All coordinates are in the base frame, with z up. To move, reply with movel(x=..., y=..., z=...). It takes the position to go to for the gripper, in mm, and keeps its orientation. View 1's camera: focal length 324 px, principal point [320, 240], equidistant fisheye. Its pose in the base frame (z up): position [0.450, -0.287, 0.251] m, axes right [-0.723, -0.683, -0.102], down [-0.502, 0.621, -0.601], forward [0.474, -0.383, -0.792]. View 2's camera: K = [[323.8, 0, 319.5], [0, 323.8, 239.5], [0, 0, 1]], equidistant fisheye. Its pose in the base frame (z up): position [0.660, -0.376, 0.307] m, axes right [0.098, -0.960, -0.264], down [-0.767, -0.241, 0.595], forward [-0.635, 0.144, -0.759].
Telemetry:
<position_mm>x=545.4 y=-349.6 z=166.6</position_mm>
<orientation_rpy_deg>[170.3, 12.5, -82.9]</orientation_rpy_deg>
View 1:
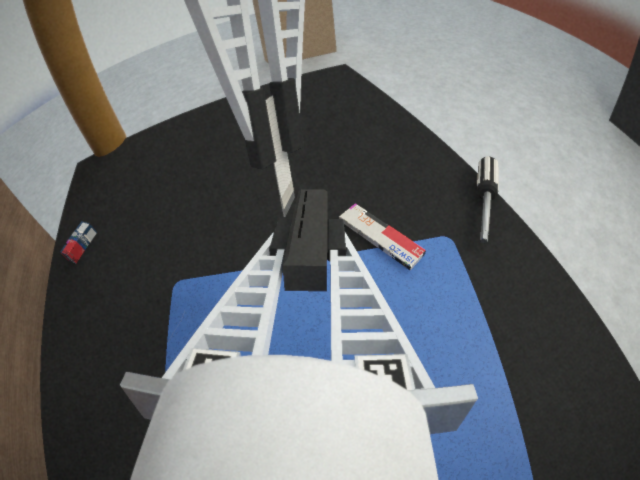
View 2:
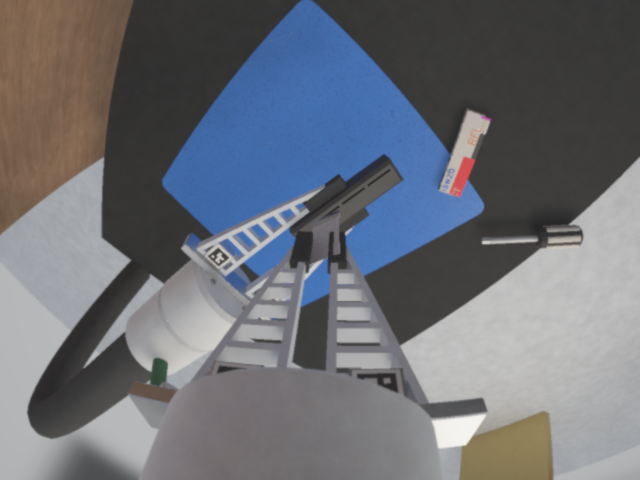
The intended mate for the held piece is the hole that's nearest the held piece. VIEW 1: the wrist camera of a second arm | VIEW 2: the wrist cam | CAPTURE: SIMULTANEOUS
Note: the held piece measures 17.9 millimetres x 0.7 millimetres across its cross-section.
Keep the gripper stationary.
movel(x=545.4, y=-349.6, z=166.6)

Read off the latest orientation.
[170.3, 12.5, -82.9]

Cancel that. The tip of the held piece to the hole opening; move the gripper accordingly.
movel(x=539.3, y=-348.6, z=155.6)
